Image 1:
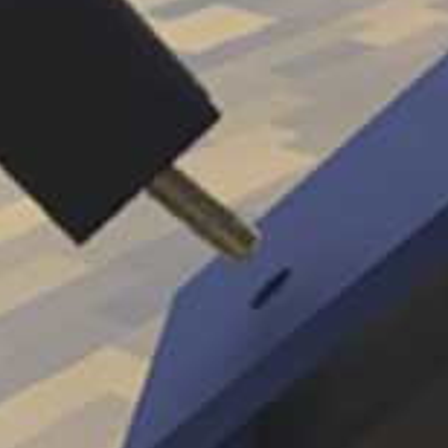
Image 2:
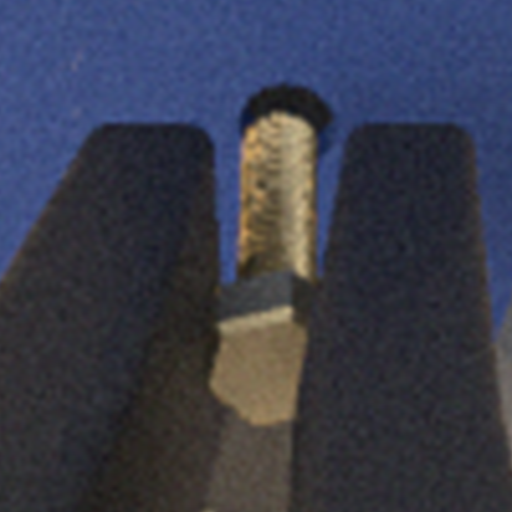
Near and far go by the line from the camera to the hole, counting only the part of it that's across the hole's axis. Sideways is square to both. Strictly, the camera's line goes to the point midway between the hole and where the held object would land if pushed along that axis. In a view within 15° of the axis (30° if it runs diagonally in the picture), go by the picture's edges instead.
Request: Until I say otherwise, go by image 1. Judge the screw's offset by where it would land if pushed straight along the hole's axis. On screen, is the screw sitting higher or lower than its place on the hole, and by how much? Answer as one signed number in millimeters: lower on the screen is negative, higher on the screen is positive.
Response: +1.1 mm
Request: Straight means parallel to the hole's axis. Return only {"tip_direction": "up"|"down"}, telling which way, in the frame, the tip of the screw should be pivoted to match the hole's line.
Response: {"tip_direction": "down"}
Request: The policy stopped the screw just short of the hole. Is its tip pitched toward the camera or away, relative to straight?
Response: Its tip is pitched away from the camera.
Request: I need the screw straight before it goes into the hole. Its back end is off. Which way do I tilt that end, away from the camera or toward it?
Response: Away from the camera.
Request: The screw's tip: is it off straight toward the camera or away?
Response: Away, by 4°.
